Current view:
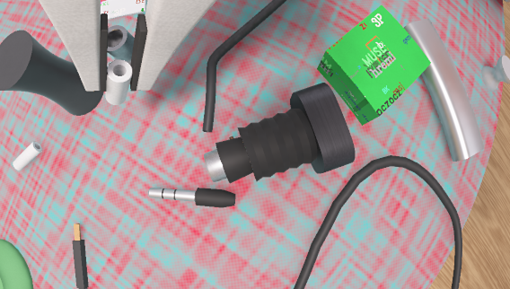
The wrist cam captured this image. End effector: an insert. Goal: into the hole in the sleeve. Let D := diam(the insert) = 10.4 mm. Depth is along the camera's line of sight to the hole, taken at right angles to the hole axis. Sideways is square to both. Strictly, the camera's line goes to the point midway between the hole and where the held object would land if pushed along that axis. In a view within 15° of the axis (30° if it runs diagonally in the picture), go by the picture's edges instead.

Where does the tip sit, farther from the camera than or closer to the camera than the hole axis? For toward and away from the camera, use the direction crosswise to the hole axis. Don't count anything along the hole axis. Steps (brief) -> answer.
Tip at (115,95), hole at (113,37)
Gap along the axis ≈ 4.8 mm
Pushed straight in, it lands at (120,97)
Its miss has a component of 43.0 px closer to the camera
Scale that way ≈ 1.5 px/mm
Offset = 43.0 / 1.5 = 28.7 mm
Final answer: Closer
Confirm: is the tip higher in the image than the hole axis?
No
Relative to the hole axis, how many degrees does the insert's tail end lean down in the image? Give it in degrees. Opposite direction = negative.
-24
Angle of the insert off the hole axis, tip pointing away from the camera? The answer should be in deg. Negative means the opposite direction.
22
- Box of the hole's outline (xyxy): [104, 29, 122, 46]
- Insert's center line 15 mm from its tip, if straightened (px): (99,86)
